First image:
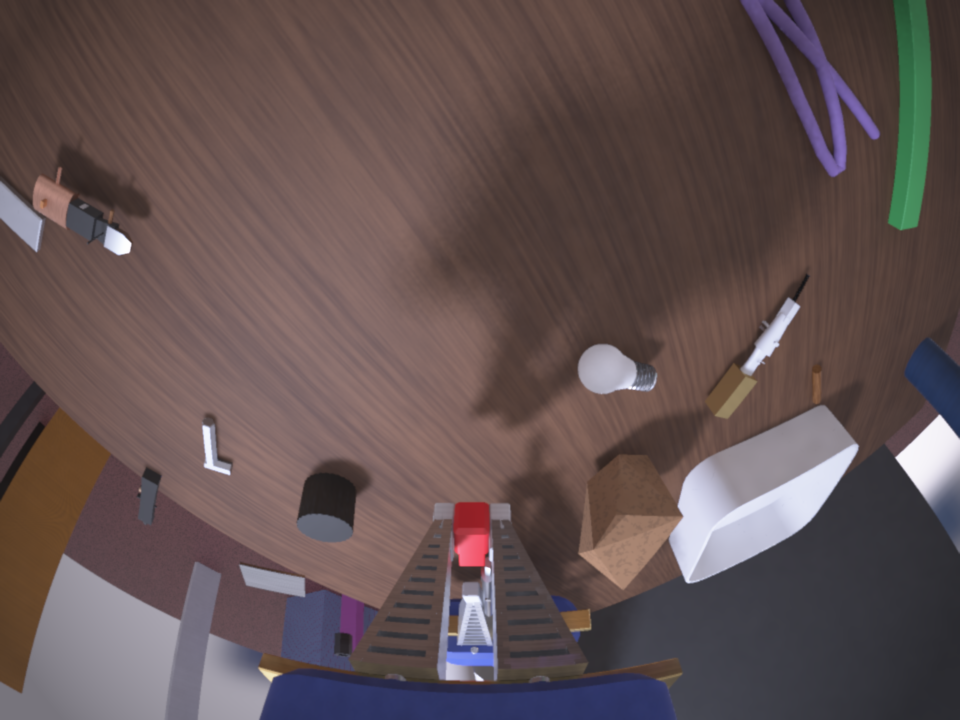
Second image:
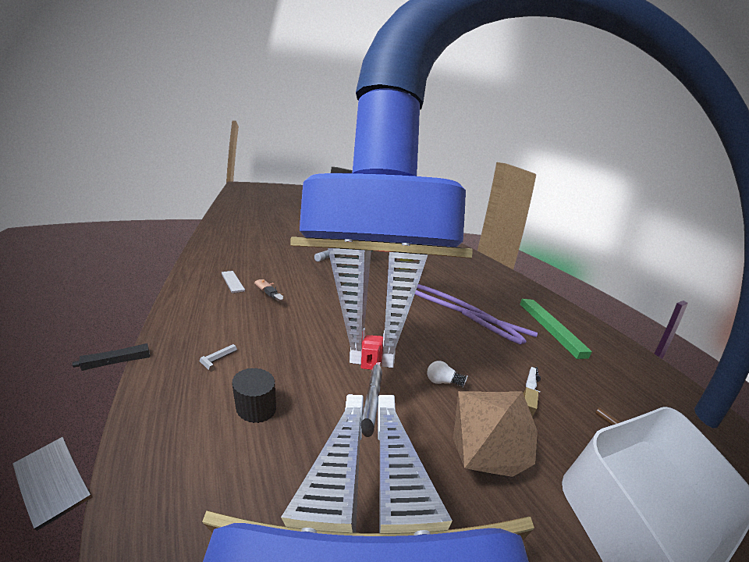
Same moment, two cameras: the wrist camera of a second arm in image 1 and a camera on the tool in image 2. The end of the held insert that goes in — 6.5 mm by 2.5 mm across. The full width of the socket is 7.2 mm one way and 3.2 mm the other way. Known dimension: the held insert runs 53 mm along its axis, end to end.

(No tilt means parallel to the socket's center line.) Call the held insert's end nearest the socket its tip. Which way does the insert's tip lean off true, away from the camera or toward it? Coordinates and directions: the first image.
Toward

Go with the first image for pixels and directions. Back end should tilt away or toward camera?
toward

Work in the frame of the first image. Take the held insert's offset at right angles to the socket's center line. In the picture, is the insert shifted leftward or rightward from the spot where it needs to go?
It's shifted rightward.

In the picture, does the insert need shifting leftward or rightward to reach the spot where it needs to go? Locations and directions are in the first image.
It needs shifting leftward.

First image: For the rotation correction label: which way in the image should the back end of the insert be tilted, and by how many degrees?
Left, 1.8°

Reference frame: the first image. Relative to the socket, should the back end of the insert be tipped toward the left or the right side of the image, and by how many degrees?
Toward the left side, 1.8 degrees

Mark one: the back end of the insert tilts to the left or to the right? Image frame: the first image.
right
